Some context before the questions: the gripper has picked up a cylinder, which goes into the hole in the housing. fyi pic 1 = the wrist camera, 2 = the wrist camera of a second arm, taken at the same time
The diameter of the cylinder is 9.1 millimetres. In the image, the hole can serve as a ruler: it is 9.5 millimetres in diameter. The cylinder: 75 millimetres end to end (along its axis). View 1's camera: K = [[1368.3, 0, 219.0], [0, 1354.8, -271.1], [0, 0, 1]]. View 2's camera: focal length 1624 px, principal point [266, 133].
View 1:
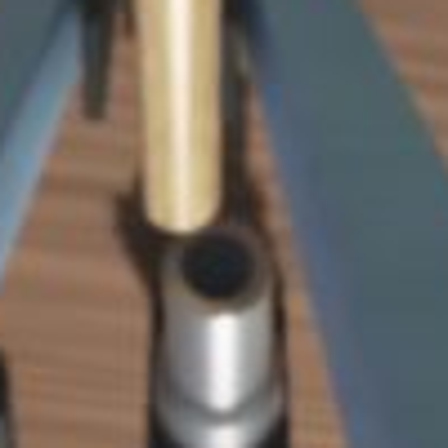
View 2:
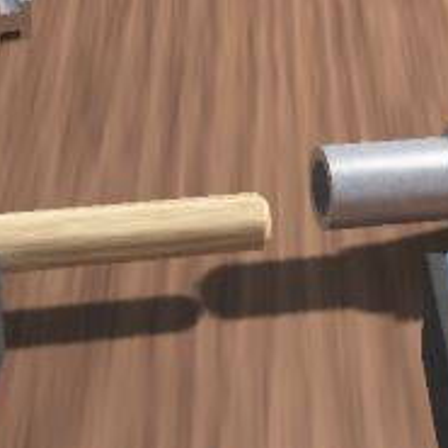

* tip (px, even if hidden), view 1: [181, 204]
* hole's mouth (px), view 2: [320, 188]
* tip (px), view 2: [265, 220]
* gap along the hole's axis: 10.1 mm
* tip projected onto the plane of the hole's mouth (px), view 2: [326, 215]
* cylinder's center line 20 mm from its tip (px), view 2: [142, 231]
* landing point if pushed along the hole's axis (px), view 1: [182, 251]
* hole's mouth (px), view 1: [217, 266]

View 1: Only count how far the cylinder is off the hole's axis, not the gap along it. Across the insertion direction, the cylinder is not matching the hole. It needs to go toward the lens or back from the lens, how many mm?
Toward the lens, 2.3 mm.

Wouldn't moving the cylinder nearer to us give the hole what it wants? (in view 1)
Yes

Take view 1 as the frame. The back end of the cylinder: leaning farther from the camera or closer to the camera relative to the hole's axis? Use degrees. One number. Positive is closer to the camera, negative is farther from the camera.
0
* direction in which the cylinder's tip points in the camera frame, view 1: [0.00, 0.80, 0.60]
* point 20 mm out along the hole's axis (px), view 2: [200, 198]
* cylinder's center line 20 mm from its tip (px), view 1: [178, 99]
